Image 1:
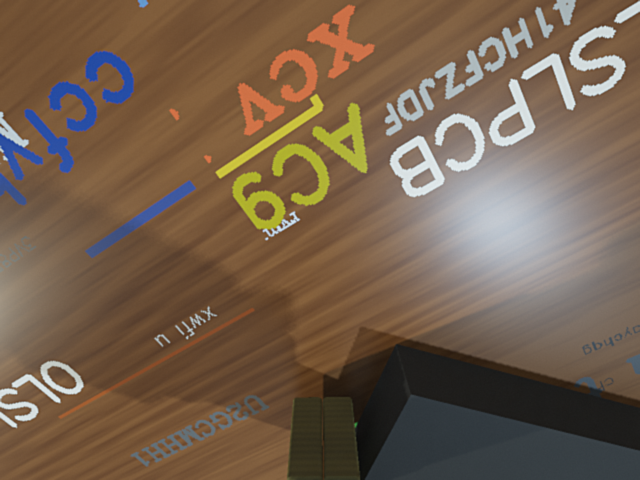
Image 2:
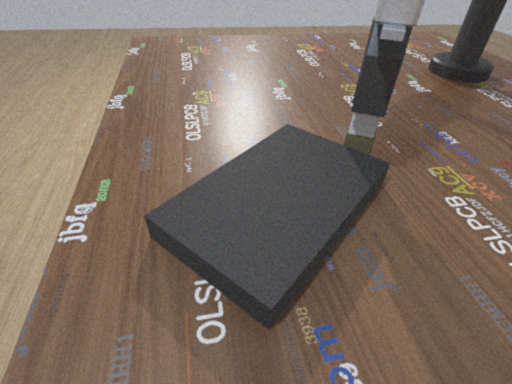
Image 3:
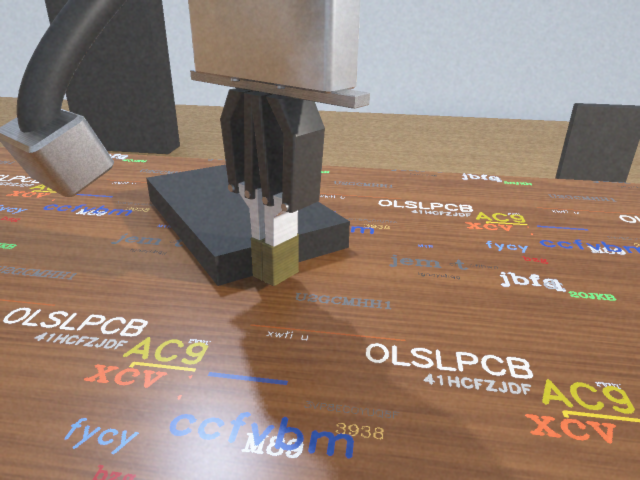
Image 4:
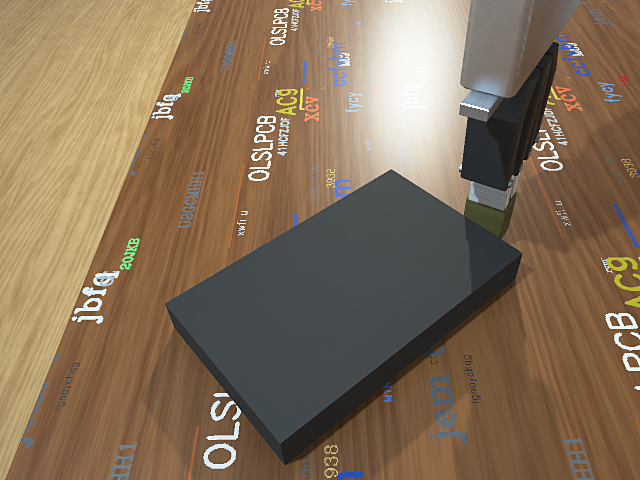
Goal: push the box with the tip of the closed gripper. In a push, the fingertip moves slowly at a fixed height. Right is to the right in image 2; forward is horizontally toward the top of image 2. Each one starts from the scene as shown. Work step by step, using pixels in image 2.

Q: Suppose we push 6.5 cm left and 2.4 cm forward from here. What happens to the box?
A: Center of mass: (280, 197)
Path: (354, 156) to (284, 141)
Looking along the push, its line passes 8.9 cm right of the center of mass.
Pushing on the right turns it counterclockwise.
Answer: It slides, and turns counterclockwise by about 10° (seen from above).

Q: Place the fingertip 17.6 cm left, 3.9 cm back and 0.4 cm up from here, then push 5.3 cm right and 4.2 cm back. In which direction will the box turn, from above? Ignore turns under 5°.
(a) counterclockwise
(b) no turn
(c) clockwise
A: Center of mass: (280, 197)
Path: (158, 172) to (217, 208)
Looking along the push, its line passes 4.0 cm right of the center of mass.
Pushing on the right turns it counterclockwise.
Answer: a

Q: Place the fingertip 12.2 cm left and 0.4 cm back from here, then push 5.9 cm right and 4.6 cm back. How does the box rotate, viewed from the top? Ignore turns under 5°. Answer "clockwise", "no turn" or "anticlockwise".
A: Center of mass: (280, 197)
Path: (226, 154) to (293, 187)
Looking along the push, its line passes 2.1 cm left of the center of mass.
Pushing on the left turns it clockwise.
Answer: clockwise

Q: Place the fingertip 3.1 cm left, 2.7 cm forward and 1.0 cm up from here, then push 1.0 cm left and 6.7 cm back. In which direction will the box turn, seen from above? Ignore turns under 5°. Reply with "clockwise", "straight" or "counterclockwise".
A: Center of mass: (280, 197)
Path: (319, 132) to (320, 172)
Looking along the push, its line passes 3.0 cm left of the center of mass.
Pushing on the left turns it clockwise.
Answer: clockwise

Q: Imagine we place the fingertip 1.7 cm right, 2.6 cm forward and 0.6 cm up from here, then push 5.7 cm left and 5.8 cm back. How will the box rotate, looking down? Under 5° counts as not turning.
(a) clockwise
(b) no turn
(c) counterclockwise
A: Center of mass: (280, 197)
Path: (365, 137) to (318, 169)
Looking along the push, its line passes 0.1 cm right of the center of mass.
That leaves almost no lever to turn it.
Answer: b
